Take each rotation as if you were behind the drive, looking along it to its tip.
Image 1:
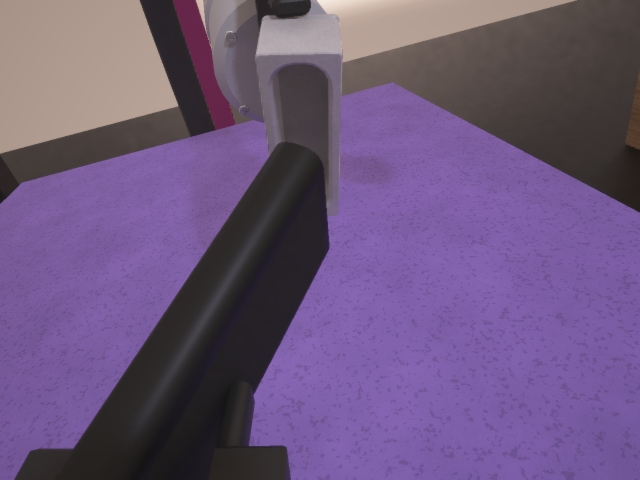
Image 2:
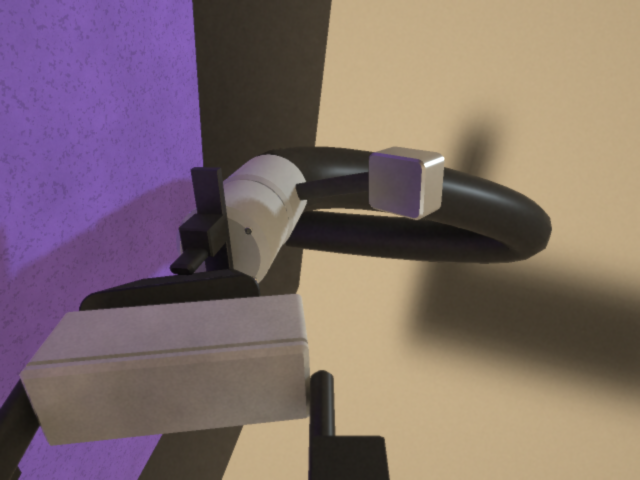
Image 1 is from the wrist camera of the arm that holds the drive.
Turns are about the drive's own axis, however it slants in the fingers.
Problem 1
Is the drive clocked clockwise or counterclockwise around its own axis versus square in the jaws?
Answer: counterclockwise
